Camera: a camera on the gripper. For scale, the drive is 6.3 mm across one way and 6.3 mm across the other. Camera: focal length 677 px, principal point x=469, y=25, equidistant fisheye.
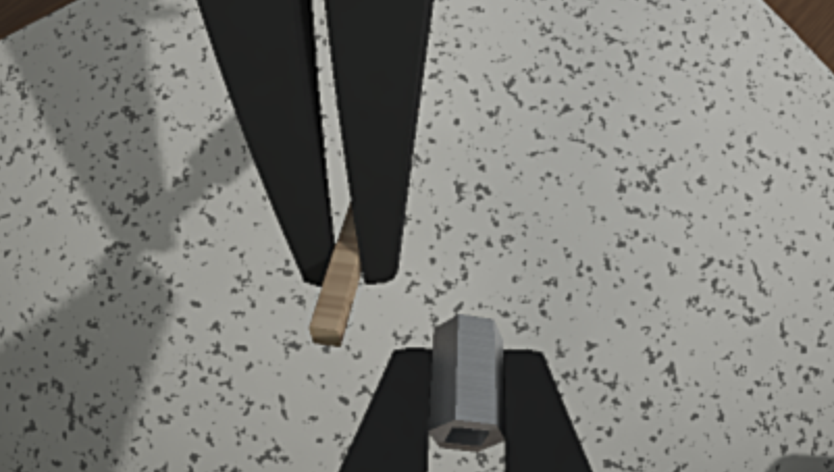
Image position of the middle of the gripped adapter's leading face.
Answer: x=468, y=332
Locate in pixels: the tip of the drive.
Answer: x=325, y=337
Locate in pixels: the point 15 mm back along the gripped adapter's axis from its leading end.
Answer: x=467, y=397
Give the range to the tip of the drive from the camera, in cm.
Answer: 14.8 cm
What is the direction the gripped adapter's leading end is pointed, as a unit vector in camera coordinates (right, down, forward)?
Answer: [0.01, -0.48, 0.88]
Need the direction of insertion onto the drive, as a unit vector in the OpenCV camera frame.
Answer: [0.09, -0.46, 0.88]
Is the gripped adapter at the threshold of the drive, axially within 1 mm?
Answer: Yes
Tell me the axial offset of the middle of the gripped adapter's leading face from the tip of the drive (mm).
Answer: 1
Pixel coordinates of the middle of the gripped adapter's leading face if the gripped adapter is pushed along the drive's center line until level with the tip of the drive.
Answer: x=468, y=330
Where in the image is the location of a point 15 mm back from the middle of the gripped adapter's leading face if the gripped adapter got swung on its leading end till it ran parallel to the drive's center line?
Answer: x=461, y=396
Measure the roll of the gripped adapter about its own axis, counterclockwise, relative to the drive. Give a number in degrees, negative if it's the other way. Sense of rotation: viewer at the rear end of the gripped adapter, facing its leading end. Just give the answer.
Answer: -14
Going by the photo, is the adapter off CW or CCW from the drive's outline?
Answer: It's off 14° CW.
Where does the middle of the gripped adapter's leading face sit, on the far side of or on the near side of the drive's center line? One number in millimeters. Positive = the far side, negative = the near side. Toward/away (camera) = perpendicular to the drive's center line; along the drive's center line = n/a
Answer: -13
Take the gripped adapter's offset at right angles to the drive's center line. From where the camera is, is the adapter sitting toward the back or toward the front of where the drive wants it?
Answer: front
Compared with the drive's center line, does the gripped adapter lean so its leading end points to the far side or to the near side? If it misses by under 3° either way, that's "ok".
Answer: ok
